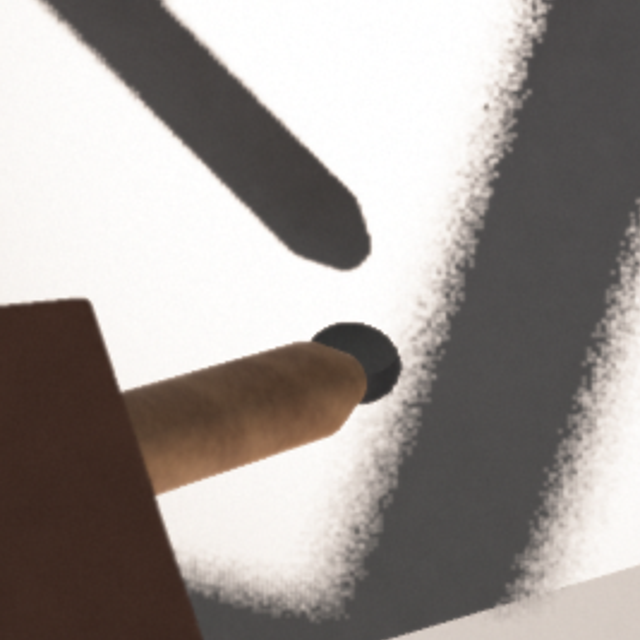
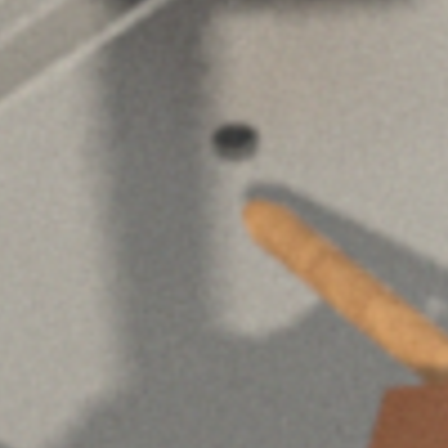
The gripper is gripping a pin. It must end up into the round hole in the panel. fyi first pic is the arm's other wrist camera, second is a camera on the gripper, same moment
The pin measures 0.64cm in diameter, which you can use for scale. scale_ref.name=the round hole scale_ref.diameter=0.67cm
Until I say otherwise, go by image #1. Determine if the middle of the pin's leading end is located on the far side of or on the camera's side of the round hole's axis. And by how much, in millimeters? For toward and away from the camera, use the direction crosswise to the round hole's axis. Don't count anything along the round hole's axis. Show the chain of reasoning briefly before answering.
Image #1: tip at (343,379), round hole at (352,363)
Image #2: tip at (251,210), round hole at (236,142)
Let g be the gap along the axis, d the offset away from image #1's camera, and s the offset to the right in image #1
s ≈ -0.4 mm
In image #1 it looks 1.1 mm out along the axis: 0.51 g + 0.86 d = 1.1
In image #2 it looks 9.4 mm out along the axis: 0.5 g - 0.86 d = 9.4
Solving: g = 10.4 mm, d = -4.9 mm
Final answer: 4.9 mm to the camera's side
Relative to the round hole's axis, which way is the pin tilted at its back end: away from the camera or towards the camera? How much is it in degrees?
13° towards
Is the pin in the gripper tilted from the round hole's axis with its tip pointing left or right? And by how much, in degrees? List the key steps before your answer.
Tip at (343,379)
20 mm back along its center line: (155,438)
If it were straight, that would be at (321,555)
The difference has a component of 179.8 px left
At about 17.14 px/mm, that's 179.8 / 17.14 = 10.5 mm
Its back end leans asin(10.5 / 20) = 32° that way, so its tip points right
Final answer: 32° right
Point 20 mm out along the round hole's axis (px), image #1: (332,525)
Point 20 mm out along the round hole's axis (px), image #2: (250,221)
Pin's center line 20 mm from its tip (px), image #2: (352,291)
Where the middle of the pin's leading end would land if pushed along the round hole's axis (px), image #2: (244,171)
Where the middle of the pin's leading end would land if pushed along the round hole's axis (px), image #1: (353,302)
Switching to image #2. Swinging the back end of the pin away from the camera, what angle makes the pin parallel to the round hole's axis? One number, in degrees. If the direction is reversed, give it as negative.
-13
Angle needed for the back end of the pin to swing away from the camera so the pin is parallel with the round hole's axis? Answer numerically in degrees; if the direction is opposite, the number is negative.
-13
